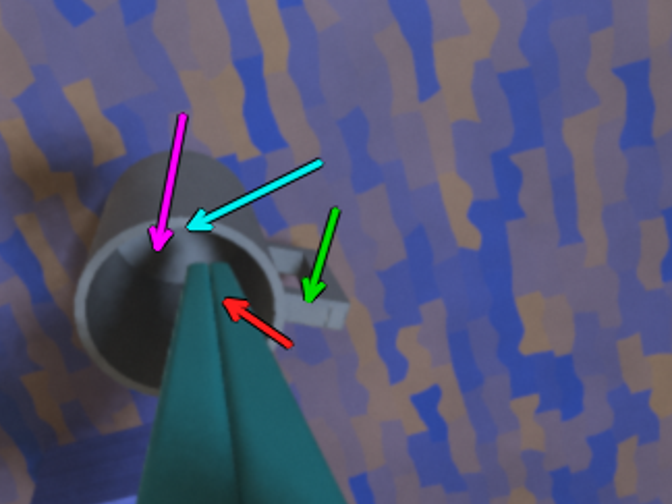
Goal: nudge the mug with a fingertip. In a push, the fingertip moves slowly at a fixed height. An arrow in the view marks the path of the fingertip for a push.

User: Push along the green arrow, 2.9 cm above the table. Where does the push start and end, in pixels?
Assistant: From [335, 210] to [308, 298]

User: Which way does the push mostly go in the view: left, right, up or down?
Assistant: down

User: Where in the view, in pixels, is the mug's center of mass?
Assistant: [193, 254]

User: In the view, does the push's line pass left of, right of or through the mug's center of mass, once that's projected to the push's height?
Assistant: Right of it

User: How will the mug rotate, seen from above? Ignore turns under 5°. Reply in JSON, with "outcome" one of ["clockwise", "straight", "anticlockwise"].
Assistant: {"outcome": "clockwise"}
